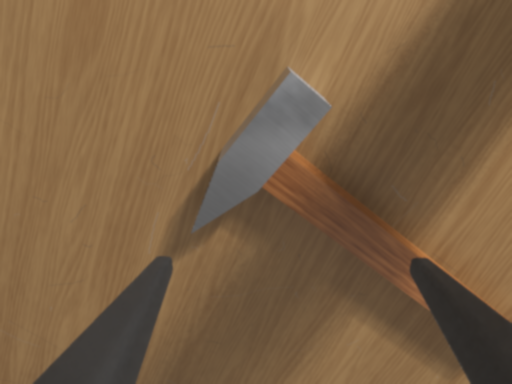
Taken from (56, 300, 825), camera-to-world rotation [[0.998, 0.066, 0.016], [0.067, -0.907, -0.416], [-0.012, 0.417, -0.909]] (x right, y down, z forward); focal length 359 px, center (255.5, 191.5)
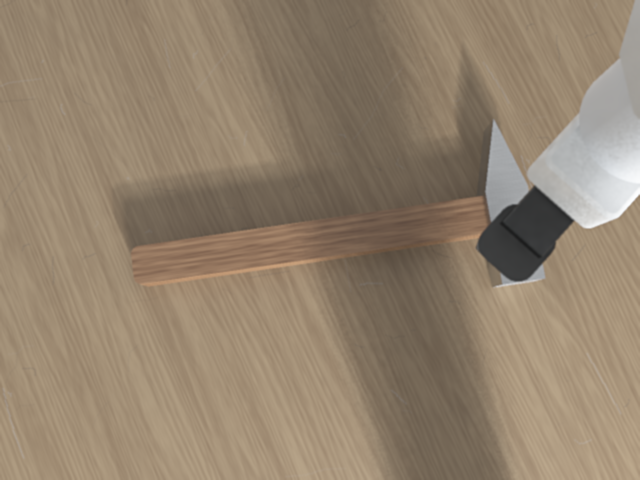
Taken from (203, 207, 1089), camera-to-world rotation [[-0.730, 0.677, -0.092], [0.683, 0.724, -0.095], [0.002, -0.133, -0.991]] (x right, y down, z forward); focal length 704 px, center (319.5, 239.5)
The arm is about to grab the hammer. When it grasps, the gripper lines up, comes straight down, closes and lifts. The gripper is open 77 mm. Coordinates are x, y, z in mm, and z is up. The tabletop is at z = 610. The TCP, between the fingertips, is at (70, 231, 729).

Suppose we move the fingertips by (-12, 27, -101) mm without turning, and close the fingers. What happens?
It swings in the fingers, since they grip too far from its center of mass.

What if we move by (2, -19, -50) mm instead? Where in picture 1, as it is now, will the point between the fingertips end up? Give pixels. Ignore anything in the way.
(282, 234)

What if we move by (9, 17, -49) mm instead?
(308, 164)

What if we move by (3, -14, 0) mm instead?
(296, 299)

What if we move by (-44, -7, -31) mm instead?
(175, 227)

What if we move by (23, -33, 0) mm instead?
(343, 342)

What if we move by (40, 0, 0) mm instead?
(412, 272)

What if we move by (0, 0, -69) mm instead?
(280, 181)
